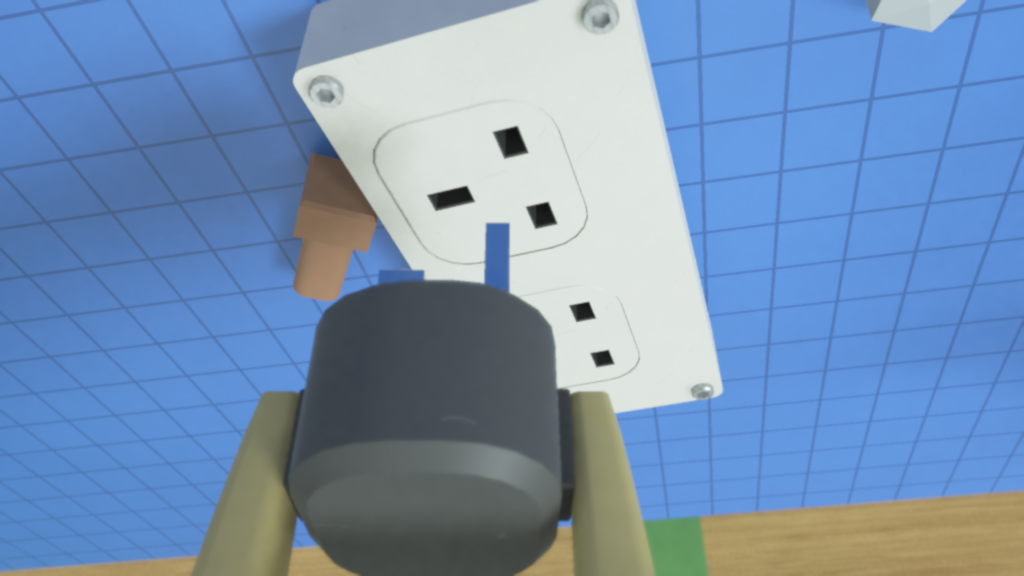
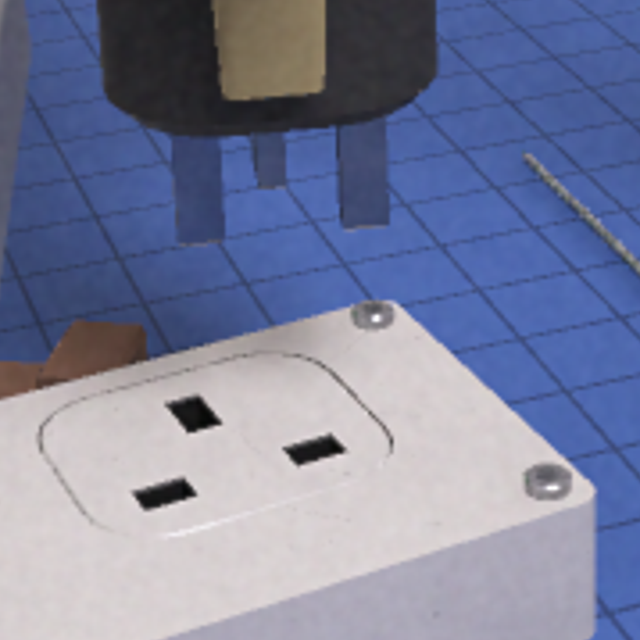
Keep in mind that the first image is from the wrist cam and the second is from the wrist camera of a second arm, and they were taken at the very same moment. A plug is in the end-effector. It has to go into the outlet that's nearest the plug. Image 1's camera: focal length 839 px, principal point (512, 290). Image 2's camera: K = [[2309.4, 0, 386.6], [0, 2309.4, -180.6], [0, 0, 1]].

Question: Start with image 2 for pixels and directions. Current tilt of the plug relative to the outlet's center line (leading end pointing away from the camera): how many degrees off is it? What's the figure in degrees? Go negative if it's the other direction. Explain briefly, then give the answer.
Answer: If it were straight, the plug would be seen about 65° from end-on
It's seen about 65° from end-on
Its back end leans 65 - 65 = 0°
Answer: 0
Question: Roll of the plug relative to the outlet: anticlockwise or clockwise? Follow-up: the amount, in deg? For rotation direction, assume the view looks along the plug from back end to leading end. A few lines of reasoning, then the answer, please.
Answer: Across its leading end, its midline runs from (172, 210) to (377, 191)
Matched to the outlet, that would run from (180, 224) to (367, 178)
So it's rolled about 18° clockwise
Answer: clockwise, 18 deg
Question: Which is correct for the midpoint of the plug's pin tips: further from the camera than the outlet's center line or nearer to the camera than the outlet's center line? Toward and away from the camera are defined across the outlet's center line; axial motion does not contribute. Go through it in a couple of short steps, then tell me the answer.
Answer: Image 2: leading end at (275, 201), outlet at (213, 438)
Image 1: leading end at (445, 275), outlet at (484, 190)
Let g be the gap along the axis, d the offset away from image 2's camera, and s the offset to the right in image 2
s ≈ 10.2 mm
In image 2 it looks 30.9 mm out along the axis: 0.86 g + 0.51 d - 0.01 s = 30.9
In image 1 it looks -6.5 mm across the axis (right is positive): -1.0 d + 0.02 s = -6.5
Solving: g = 32.1 mm, d = 6.7 mm
Answer: further
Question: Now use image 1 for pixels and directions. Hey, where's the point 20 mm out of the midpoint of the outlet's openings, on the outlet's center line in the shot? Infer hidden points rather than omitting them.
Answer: (482, 262)
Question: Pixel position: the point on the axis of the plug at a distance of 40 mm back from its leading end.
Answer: (432, 482)
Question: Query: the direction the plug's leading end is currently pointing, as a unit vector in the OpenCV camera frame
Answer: [0.00, -0.78, 0.63]
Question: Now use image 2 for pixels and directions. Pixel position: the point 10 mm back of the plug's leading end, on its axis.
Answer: (272, 134)
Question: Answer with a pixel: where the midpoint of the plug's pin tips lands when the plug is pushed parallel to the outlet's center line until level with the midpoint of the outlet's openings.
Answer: (285, 408)
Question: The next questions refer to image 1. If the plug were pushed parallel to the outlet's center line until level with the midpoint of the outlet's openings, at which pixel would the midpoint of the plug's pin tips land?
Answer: (453, 152)
